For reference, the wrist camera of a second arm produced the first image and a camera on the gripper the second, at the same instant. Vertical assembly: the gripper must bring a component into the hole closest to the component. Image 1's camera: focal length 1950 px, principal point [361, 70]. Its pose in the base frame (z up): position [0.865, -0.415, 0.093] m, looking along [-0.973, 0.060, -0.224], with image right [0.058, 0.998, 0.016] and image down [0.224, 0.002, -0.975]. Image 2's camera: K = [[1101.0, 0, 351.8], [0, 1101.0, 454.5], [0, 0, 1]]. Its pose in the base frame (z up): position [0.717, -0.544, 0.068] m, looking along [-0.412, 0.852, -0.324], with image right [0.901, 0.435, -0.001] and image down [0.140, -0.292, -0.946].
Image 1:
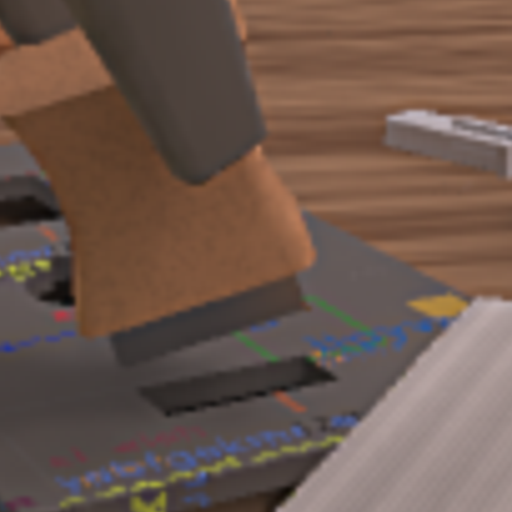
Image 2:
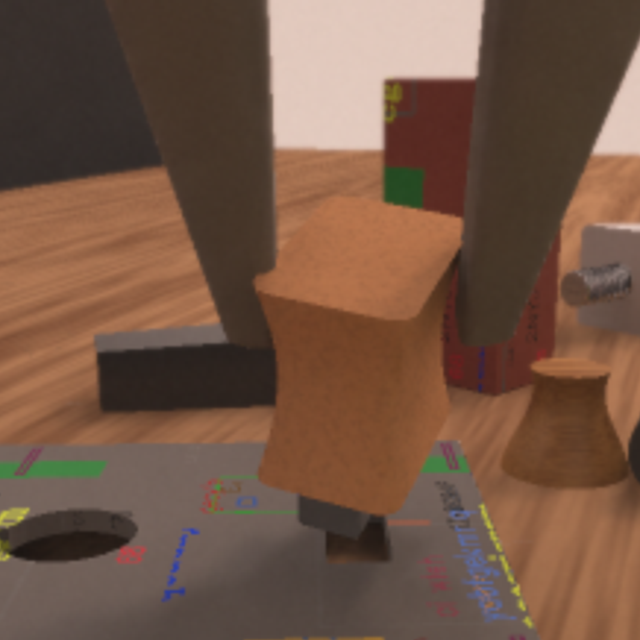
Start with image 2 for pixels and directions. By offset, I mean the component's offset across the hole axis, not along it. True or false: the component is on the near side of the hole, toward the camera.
True
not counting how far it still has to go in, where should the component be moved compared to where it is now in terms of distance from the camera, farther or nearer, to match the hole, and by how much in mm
farther, 3.4 mm
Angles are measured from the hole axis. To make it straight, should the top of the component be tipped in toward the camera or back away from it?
It should be tipped 19 degrees back away from the camera.
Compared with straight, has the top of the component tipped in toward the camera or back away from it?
It has tipped 19 degrees in toward the camera.
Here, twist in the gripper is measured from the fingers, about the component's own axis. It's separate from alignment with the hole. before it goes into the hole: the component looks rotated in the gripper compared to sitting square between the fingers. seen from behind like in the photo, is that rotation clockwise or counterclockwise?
clockwise
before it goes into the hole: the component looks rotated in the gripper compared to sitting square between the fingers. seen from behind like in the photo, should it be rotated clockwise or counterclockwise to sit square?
counterclockwise
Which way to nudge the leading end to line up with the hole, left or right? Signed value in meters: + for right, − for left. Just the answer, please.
0.0001
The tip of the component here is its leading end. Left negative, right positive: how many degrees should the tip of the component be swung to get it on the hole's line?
2°
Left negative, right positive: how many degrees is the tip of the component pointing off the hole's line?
-2°
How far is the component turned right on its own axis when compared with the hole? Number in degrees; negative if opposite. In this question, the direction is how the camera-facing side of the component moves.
-22
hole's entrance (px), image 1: [238, 384]
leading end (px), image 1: [210, 322]
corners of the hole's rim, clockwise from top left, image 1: [133, 389], [303, 354], [341, 379], [167, 416]
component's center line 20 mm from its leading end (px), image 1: [158, 169]
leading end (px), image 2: [356, 485]
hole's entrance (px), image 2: [357, 529]
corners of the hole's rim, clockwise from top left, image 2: [324, 501], [383, 500], [393, 562], [326, 563]
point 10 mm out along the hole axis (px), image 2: [357, 462]
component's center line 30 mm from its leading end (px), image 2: [365, 289]
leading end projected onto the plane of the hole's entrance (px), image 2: [356, 539]
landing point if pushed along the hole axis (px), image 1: [210, 389]
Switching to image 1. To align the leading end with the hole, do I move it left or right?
right
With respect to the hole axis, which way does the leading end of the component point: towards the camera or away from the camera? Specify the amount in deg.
away, 10 degrees
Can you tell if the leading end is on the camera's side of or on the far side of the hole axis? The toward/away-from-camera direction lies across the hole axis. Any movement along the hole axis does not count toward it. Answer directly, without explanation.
camera's side
